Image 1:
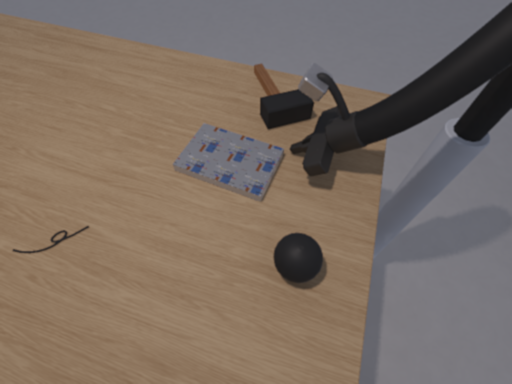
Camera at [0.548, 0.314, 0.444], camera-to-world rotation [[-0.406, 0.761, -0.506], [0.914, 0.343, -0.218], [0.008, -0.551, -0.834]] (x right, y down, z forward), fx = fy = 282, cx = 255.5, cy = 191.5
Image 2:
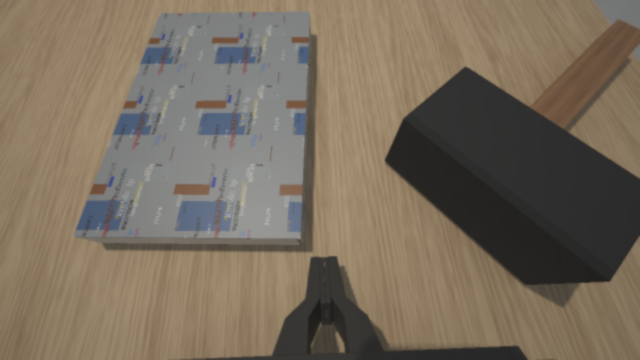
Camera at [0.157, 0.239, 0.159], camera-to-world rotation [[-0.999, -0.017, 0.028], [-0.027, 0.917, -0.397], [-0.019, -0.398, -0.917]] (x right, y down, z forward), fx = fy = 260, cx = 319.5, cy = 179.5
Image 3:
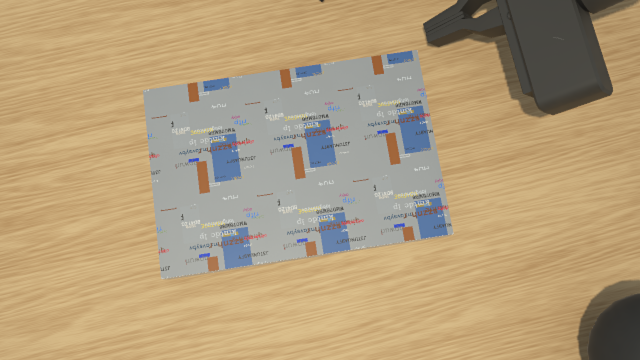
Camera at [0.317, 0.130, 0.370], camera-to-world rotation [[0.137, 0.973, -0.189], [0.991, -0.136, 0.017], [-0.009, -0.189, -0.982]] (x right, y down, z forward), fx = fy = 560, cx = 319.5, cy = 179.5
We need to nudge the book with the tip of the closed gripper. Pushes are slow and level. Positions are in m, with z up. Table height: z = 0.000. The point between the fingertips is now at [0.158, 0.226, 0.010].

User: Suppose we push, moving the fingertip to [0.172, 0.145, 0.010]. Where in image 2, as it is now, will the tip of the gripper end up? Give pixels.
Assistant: [306, 139]

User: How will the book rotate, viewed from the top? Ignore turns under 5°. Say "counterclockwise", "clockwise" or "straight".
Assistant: straight

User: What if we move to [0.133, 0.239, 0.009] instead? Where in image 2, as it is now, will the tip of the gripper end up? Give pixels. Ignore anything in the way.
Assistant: [371, 294]

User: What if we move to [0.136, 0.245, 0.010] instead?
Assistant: [366, 307]

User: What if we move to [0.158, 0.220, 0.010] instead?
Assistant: [325, 256]
